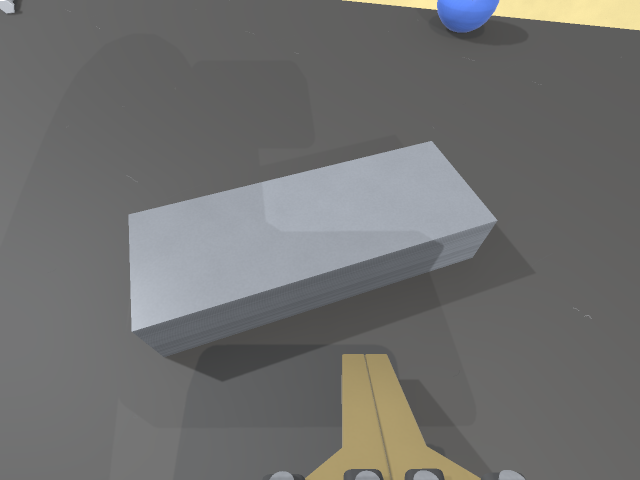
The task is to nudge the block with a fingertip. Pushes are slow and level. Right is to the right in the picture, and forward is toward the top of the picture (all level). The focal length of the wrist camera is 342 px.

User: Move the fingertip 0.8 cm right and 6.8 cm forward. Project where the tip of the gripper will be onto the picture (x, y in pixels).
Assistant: (371, 200)

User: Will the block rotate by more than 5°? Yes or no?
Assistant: Yes

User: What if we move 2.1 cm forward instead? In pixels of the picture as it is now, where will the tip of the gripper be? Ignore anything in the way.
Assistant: (359, 304)

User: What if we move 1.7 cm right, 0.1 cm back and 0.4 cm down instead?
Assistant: (417, 376)
